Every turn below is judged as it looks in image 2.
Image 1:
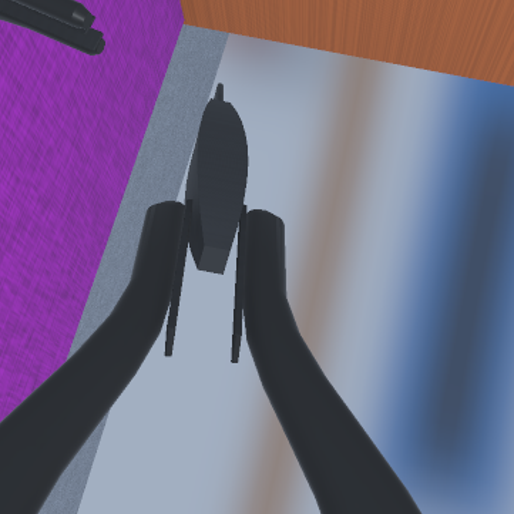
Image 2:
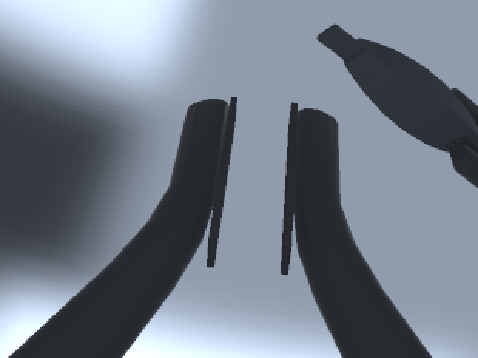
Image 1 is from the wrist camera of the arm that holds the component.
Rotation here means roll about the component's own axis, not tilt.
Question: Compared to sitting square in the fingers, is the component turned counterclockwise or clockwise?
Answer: counterclockwise

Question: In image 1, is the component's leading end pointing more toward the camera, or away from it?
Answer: away

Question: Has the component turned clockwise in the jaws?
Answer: no
